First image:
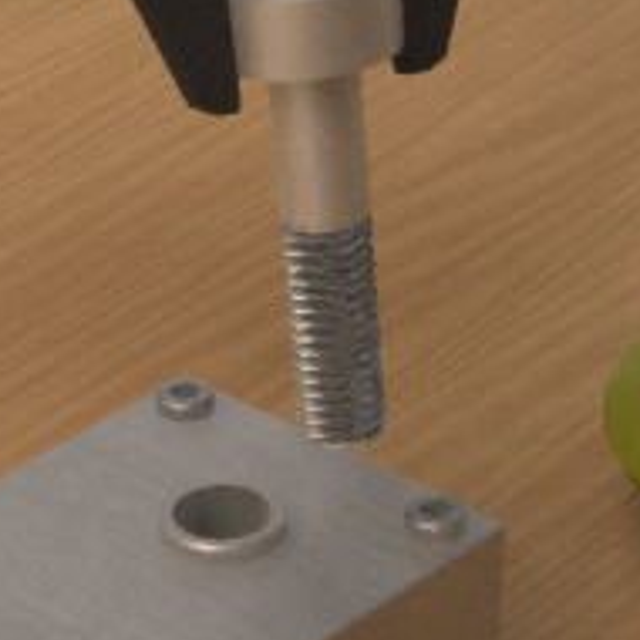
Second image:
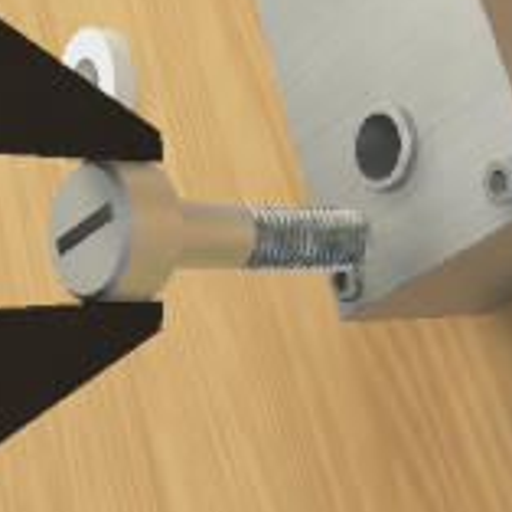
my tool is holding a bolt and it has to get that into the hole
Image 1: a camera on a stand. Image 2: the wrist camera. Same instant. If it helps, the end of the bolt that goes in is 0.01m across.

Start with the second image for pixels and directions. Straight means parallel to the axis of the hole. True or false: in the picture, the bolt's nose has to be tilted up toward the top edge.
True

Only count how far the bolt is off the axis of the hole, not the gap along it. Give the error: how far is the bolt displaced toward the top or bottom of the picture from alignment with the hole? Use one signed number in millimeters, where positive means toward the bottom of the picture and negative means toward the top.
+15.0 mm

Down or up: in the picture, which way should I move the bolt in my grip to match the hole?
up

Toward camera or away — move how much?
1.1 mm away from the camera.

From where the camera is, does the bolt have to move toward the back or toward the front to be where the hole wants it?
back

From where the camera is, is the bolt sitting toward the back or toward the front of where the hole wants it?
front

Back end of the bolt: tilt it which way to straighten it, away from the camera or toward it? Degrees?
Away from the camera, 8°
